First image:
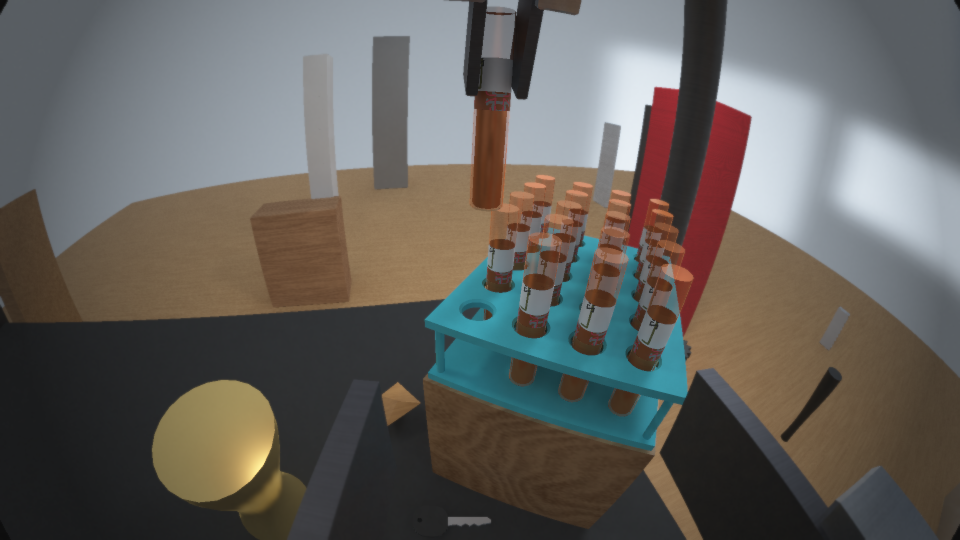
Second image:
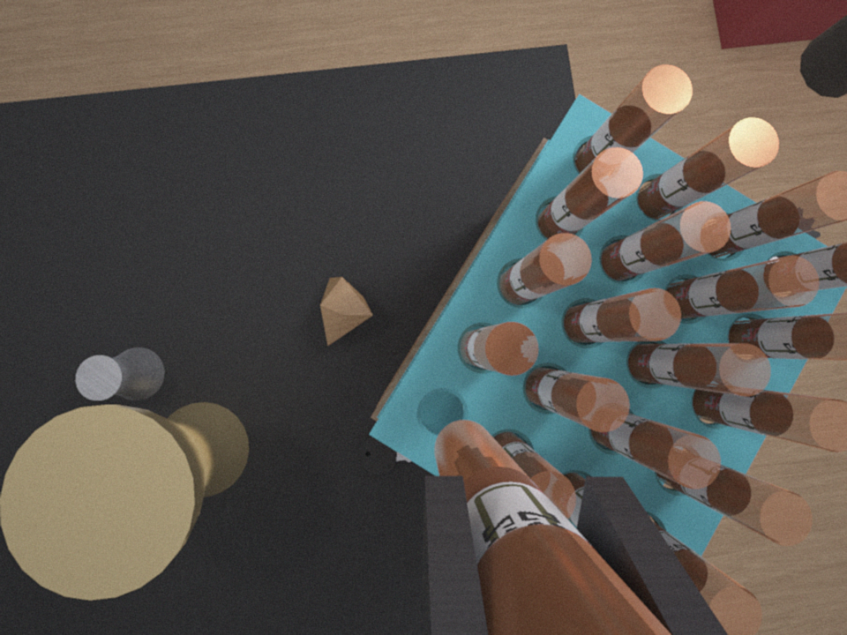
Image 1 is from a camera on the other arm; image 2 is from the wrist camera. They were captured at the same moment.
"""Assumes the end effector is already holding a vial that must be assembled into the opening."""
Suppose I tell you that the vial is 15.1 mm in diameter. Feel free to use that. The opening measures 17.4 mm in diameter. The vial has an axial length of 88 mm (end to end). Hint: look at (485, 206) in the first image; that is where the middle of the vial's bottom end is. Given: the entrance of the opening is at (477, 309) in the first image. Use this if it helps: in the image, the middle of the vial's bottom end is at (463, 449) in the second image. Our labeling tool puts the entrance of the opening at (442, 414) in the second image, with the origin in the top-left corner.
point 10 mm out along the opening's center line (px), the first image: (478, 293)
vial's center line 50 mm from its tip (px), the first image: (492, 95)
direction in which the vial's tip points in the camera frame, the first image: [-0.05, 0.87, 0.48]
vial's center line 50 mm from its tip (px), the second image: (507, 533)
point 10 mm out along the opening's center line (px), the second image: (444, 418)
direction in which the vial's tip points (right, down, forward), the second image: [-0.03, 0.06, 1.00]
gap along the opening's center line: 57.5 mm
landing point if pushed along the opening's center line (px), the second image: (445, 414)
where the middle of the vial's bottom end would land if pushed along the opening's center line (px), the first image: (479, 309)
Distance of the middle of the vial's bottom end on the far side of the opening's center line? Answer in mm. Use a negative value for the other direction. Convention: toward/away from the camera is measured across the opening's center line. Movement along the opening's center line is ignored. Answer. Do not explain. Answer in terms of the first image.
0.1
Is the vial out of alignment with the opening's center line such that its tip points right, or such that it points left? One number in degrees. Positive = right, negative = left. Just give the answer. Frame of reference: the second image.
0.1
